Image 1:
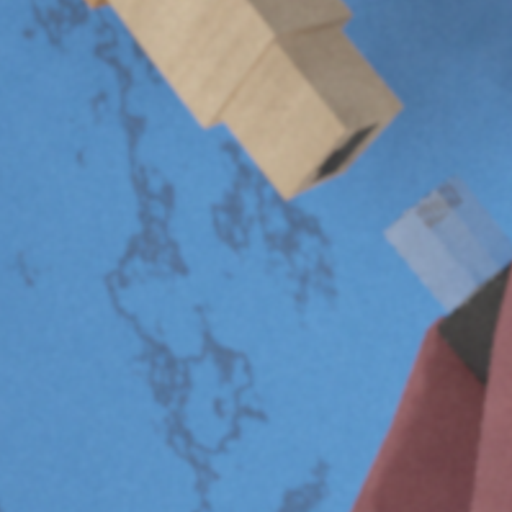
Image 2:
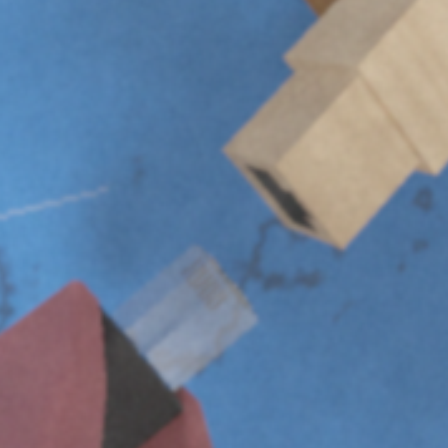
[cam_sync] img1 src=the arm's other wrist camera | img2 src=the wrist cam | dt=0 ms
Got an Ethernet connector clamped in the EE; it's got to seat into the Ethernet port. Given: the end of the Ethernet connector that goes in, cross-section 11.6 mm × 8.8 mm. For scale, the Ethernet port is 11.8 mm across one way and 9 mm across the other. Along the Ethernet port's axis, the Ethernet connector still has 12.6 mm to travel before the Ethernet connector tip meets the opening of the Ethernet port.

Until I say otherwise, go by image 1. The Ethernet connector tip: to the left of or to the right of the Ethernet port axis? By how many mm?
Right, 3.6 mm
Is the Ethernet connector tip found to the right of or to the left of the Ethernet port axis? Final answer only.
Right
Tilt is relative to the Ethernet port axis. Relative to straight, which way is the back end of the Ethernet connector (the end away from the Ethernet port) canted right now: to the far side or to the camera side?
Far side
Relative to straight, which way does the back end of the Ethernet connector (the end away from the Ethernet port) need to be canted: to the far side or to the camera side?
Camera side
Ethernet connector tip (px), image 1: (418, 202)
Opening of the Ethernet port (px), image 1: (345, 152)
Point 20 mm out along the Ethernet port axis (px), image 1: (432, 259)
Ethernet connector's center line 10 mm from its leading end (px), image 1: (463, 257)
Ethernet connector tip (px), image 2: (227, 281)
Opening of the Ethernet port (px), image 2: (281, 198)
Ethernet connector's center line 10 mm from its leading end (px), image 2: (169, 329)
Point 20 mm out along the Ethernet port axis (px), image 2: (178, 307)
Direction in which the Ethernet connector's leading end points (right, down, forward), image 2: [0.77, -0.63, 0.02]
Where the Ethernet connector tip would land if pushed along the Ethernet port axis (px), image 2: (290, 213)
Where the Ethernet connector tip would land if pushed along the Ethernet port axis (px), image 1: (363, 135)
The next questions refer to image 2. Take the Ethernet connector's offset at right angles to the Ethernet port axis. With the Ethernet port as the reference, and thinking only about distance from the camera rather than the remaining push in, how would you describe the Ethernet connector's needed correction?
Closer to the camera
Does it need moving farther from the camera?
No.
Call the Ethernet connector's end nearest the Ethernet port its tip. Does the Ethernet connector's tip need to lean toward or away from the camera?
It needs to lean away from the camera.
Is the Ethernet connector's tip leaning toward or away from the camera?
It's leaning toward the camera.
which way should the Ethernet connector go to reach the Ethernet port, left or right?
left
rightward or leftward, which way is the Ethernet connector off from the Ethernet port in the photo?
rightward
